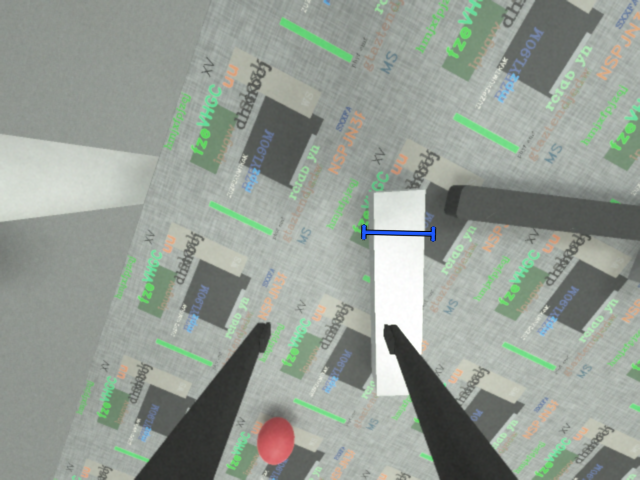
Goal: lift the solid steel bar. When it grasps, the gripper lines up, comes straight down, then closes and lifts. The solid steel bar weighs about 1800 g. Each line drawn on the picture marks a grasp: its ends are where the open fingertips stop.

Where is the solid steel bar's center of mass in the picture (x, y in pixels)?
[394, 295]

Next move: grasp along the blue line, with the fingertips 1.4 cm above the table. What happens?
It swings in the fingers, since they grip too far from its center of mass.
